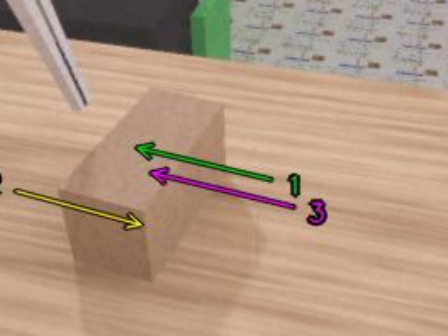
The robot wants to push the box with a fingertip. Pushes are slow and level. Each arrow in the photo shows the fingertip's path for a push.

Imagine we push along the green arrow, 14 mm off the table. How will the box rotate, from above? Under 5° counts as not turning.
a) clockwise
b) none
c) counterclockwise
c
